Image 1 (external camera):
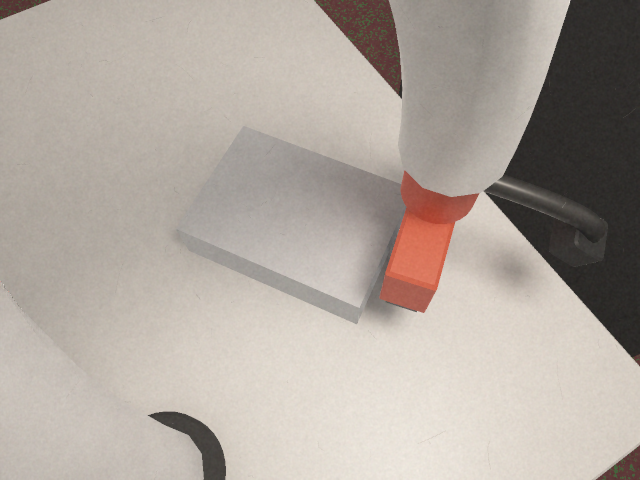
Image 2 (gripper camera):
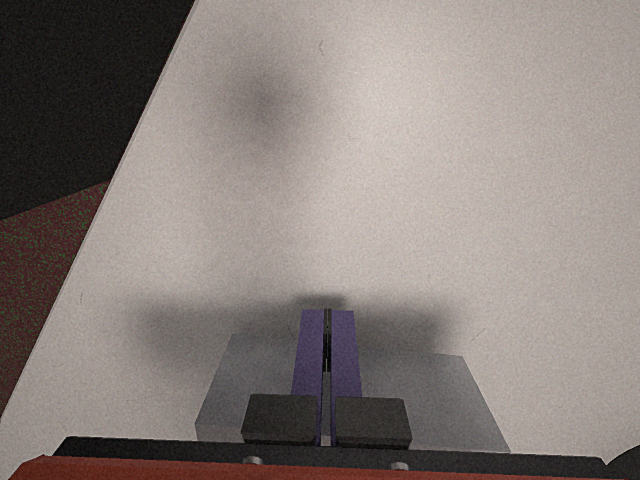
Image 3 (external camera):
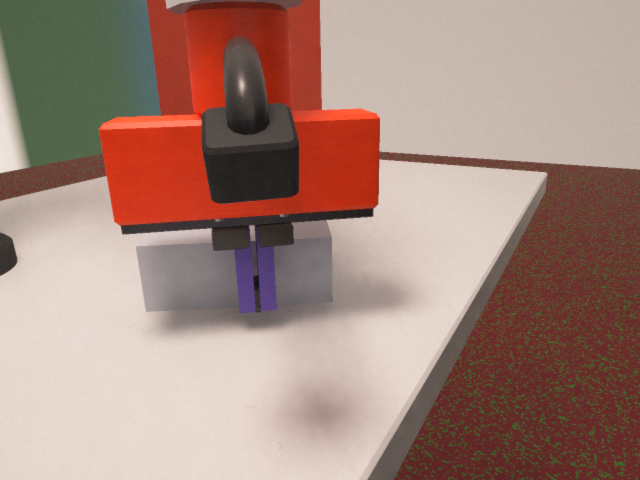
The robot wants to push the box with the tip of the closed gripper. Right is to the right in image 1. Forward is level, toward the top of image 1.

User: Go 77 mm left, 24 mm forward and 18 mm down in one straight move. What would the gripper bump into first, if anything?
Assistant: The box
